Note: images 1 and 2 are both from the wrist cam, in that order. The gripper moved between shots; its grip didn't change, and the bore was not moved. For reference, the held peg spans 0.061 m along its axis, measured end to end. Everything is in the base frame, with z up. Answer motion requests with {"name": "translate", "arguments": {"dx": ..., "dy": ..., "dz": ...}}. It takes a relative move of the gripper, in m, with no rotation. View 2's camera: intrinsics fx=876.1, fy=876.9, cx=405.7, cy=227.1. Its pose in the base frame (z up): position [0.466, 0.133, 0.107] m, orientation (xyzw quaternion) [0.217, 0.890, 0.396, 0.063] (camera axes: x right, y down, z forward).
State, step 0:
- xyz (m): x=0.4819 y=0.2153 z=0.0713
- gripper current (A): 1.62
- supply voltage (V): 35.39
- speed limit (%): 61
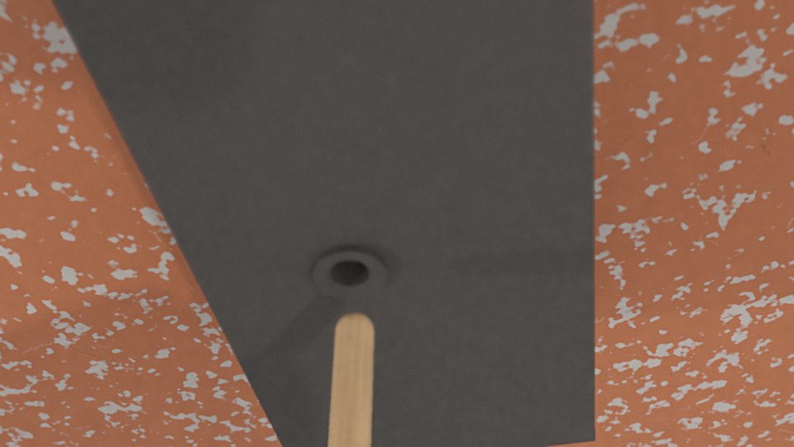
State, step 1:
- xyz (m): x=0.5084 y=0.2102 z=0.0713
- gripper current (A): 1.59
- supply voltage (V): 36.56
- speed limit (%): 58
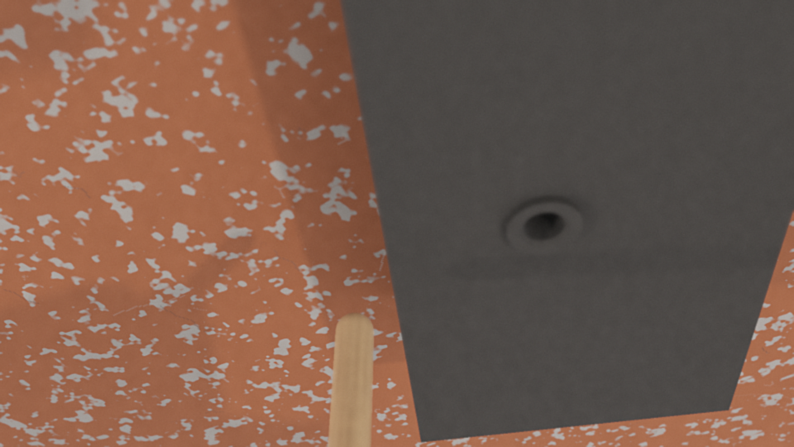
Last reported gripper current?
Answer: 1.59 A
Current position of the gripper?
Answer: x=0.5084 y=0.2102 z=0.0713
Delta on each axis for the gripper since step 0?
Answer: x=0.0265 y=-0.0051 z=0.0000
